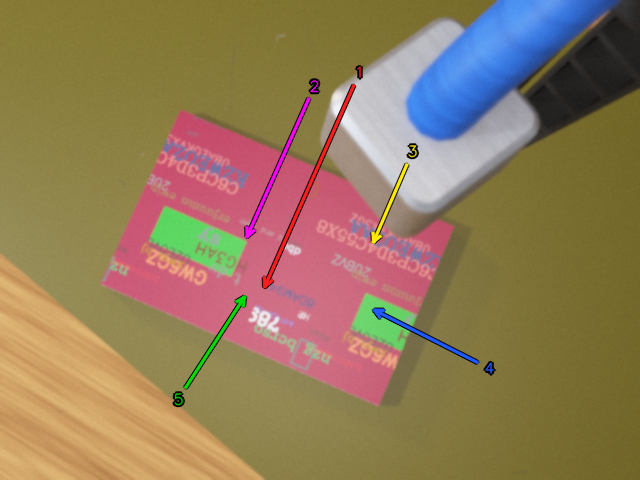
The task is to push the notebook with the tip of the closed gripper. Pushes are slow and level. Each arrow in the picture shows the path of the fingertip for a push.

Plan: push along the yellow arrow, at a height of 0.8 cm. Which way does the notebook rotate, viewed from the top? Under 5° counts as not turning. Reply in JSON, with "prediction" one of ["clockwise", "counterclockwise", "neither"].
{"prediction": "clockwise"}
